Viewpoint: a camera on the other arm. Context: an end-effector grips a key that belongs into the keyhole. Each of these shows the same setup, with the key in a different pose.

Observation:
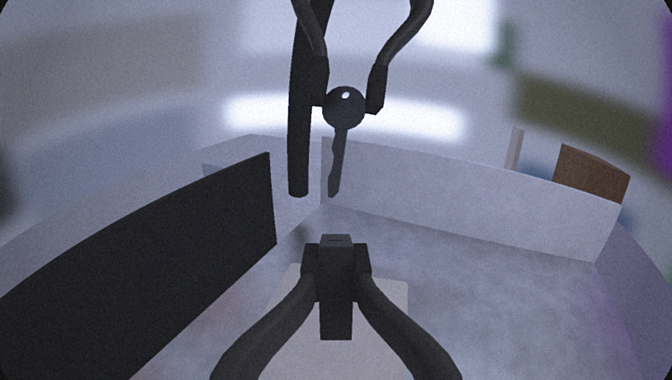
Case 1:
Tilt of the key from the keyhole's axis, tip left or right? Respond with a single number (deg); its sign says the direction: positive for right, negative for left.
-8
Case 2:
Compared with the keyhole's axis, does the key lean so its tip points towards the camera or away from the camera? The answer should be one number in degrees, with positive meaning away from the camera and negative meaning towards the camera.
7
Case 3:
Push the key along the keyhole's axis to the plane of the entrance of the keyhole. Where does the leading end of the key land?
(330, 240)
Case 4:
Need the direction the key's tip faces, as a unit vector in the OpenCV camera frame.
[-0.14, 0.98, 0.13]
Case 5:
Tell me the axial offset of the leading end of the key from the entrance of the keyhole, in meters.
0.0209 m

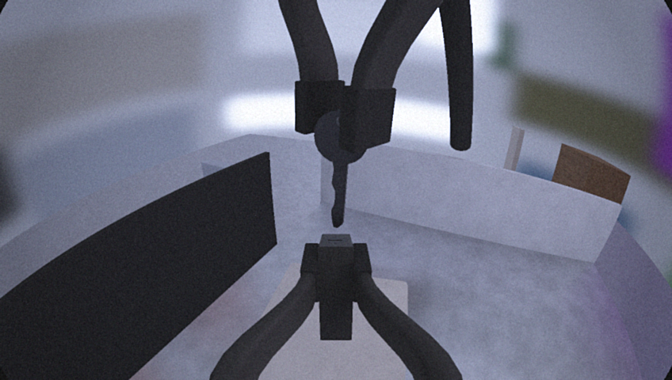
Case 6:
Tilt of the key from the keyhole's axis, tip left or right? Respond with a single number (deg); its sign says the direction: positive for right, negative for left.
-3
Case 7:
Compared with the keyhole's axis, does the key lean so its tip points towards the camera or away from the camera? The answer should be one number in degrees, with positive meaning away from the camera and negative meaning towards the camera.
30
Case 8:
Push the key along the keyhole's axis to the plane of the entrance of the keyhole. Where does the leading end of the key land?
(336, 241)
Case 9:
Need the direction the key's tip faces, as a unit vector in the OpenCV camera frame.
[-0.05, 0.86, 0.50]
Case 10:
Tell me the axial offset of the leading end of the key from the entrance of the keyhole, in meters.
0.0073 m

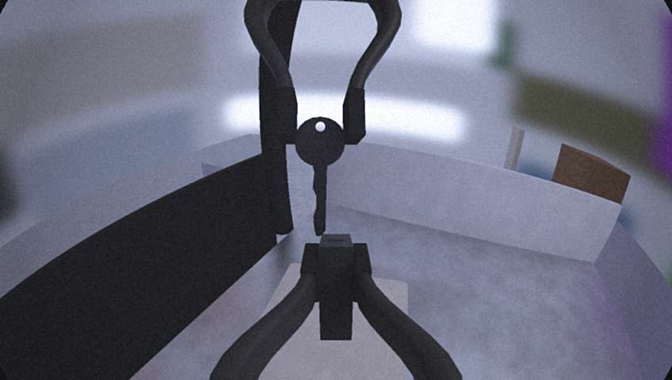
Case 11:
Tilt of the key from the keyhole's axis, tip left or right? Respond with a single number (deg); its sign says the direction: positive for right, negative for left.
-1
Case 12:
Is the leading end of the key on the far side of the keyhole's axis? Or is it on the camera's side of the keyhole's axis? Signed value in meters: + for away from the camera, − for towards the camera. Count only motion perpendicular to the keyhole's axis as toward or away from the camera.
-0.0034
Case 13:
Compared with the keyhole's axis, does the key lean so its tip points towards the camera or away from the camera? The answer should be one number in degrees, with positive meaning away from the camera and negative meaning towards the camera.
14
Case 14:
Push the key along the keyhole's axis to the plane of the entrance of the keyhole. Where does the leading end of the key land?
(318, 241)
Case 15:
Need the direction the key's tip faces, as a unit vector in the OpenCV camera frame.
[-0.03, 0.97, 0.24]
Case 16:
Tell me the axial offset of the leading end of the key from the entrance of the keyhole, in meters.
0.0031 m

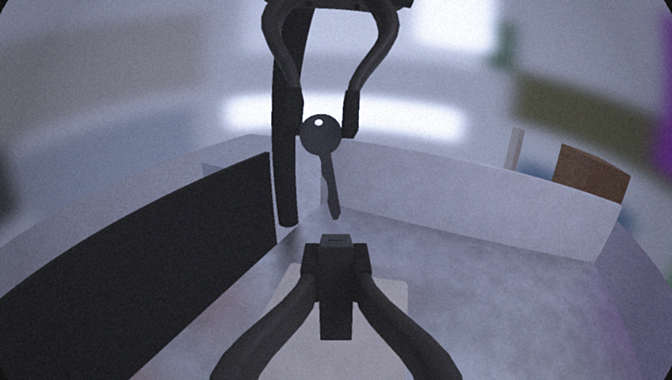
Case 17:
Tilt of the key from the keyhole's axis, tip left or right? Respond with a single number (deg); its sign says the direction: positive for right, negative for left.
10
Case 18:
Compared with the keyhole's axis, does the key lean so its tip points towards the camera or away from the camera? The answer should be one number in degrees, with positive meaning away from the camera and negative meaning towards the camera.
-1
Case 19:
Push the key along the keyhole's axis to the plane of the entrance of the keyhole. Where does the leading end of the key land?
(335, 238)
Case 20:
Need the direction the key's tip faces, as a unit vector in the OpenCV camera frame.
[0.17, 0.99, -0.01]
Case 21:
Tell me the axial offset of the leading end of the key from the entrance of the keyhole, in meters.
0.0097 m

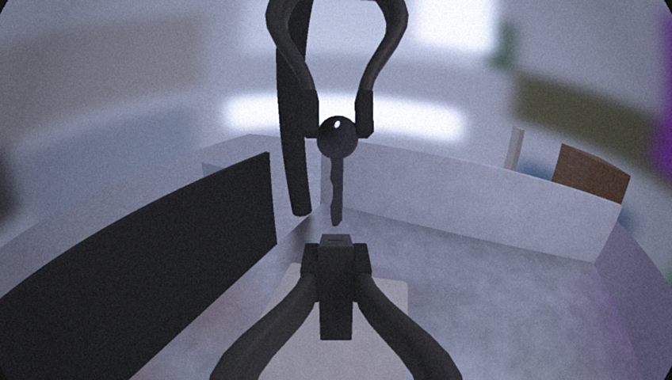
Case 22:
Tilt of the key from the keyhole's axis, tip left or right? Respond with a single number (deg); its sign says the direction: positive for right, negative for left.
-1
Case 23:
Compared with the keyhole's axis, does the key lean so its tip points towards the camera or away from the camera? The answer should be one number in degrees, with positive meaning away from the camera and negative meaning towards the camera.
3
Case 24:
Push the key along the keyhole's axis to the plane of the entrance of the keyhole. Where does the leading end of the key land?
(335, 239)
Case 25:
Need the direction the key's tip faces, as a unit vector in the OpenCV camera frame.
[-0.02, 1.00, 0.06]
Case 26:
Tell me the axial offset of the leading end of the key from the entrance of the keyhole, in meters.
0.0068 m
